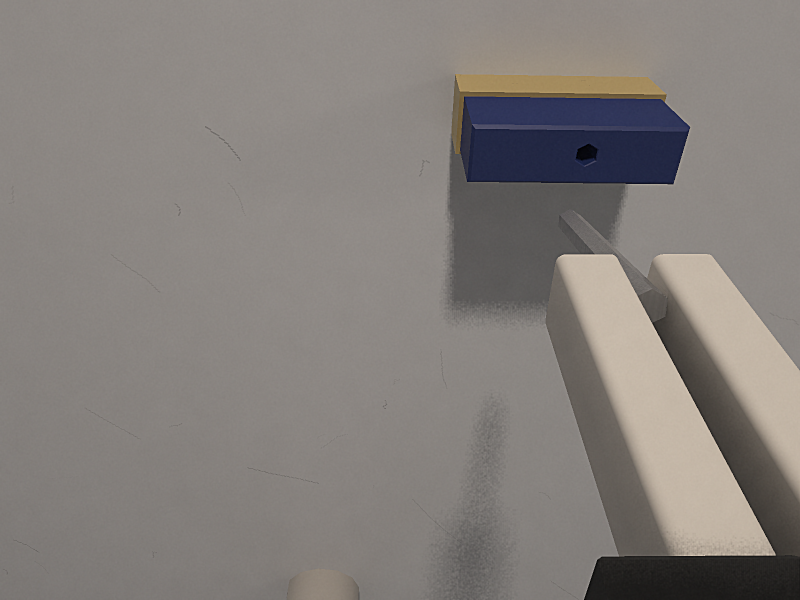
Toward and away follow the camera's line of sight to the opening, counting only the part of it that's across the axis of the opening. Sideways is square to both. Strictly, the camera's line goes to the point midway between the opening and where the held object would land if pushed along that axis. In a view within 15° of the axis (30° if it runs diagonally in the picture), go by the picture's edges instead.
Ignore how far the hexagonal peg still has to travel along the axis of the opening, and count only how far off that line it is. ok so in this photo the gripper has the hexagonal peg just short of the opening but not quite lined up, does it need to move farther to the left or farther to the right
farther to the right

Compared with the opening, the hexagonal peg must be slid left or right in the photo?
Right

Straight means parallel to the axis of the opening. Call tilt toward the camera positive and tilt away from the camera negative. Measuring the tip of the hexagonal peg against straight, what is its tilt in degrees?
-16°

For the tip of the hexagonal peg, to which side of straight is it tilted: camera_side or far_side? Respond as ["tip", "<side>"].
["tip", "far_side"]
